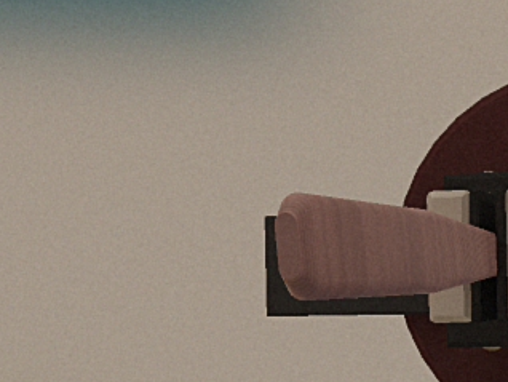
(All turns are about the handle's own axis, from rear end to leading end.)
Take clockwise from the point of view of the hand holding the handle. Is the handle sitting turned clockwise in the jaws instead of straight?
yes
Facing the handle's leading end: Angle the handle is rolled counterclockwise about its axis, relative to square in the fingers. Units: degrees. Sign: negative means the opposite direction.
5
